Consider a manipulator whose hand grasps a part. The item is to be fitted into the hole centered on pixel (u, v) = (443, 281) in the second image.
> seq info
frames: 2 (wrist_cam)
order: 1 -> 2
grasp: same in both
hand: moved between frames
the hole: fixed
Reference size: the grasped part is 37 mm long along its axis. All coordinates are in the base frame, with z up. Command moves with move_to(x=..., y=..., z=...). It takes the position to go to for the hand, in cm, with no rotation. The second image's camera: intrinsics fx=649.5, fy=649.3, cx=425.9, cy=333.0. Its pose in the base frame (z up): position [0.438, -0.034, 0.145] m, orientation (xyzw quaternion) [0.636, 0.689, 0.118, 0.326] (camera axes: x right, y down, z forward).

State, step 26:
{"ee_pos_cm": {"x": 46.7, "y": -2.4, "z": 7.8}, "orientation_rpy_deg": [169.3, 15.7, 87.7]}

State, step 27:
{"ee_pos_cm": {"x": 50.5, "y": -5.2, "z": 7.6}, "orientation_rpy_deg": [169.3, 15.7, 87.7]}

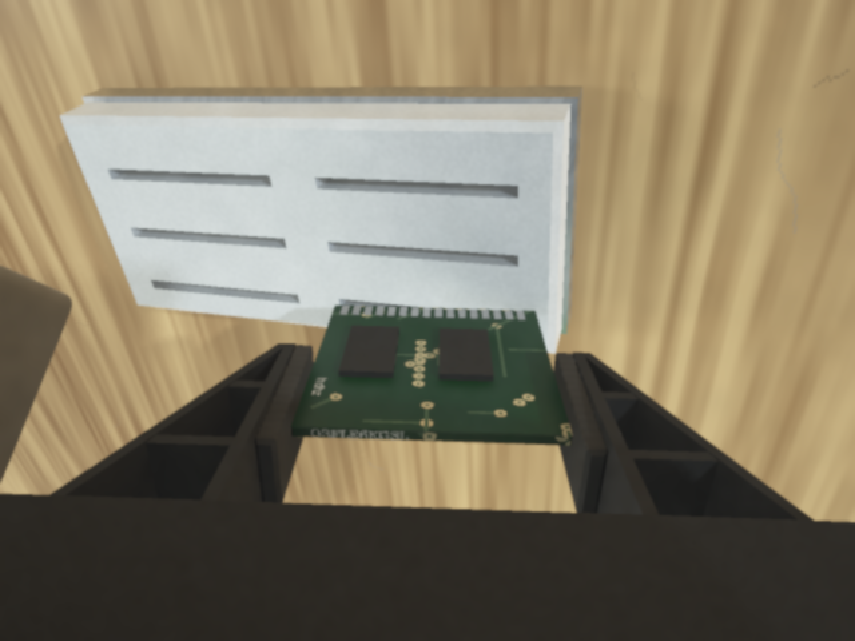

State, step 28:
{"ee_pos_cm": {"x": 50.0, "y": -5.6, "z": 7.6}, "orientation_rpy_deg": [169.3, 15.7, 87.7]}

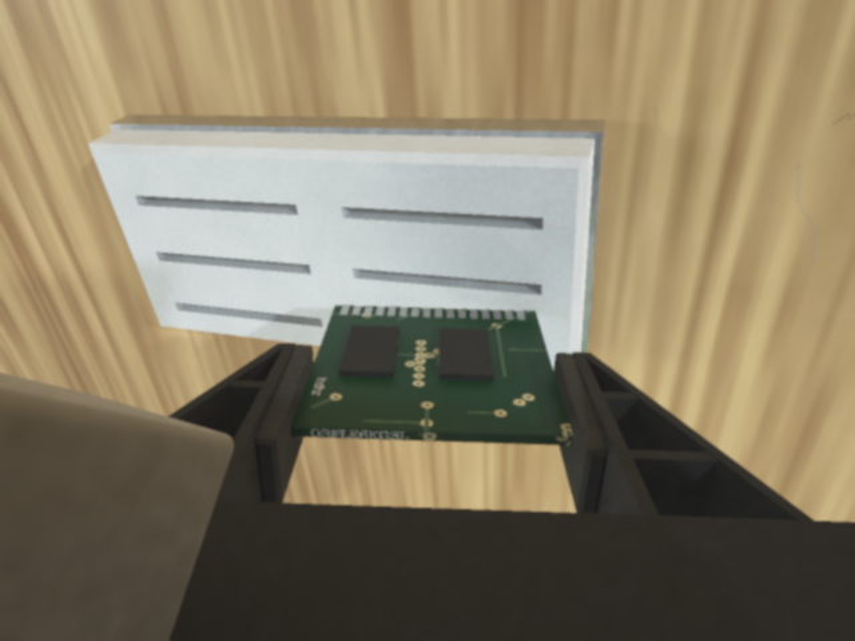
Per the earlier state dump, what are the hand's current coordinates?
{"x": 50.0, "y": -5.6, "z": 7.6}
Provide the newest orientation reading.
[169.3, 15.7, 87.7]
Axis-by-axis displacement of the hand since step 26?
{"x": 3.3, "y": -3.2, "z": -0.2}
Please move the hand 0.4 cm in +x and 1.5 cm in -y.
move_to(x=50.4, y=-7.1, z=7.6)
